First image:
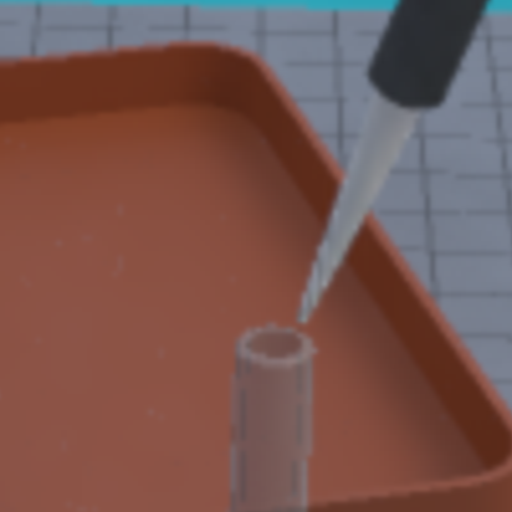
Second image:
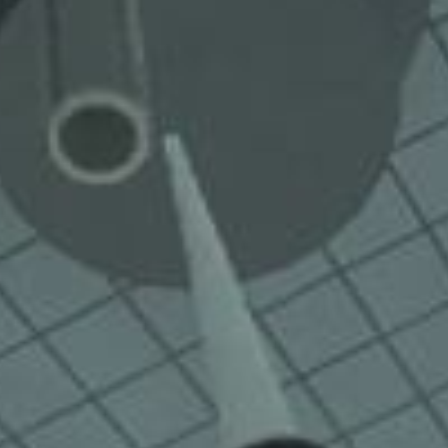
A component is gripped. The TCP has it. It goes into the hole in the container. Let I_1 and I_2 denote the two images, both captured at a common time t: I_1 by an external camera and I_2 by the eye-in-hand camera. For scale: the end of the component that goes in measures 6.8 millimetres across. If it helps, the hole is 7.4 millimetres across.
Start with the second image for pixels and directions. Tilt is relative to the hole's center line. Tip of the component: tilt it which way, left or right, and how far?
8° to the right
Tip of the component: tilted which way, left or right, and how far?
8° to the left
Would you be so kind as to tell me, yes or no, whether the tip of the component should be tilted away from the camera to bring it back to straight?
Yes
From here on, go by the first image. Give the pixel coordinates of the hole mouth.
(274, 344)
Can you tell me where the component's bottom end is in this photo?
(301, 320)
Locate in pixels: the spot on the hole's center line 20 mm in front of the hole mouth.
(280, 210)
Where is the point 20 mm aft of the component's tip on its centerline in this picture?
(356, 196)
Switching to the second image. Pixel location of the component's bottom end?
(171, 140)
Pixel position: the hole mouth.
(97, 139)
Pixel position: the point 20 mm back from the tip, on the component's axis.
(223, 314)
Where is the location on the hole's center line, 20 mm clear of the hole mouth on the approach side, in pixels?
(110, 271)
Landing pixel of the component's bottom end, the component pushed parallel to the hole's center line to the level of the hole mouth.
(171, 137)
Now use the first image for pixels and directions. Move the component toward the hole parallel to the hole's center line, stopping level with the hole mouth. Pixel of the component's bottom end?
(301, 322)
